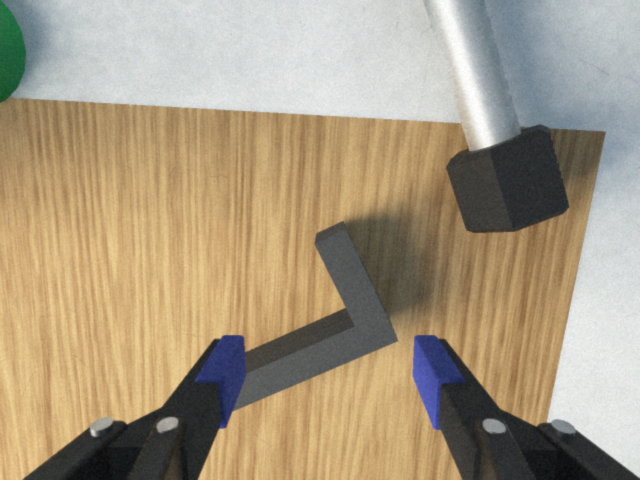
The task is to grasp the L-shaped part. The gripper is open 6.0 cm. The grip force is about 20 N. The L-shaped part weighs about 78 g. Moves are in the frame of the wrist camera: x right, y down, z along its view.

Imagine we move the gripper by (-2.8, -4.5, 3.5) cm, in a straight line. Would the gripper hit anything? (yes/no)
no

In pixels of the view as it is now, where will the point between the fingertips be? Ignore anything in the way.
(265, 232)

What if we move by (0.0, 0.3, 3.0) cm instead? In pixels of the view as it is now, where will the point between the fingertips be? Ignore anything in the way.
(327, 342)

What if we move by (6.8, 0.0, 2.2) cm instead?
(490, 340)

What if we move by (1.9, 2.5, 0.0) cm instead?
(382, 425)

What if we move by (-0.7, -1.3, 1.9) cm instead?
(310, 309)
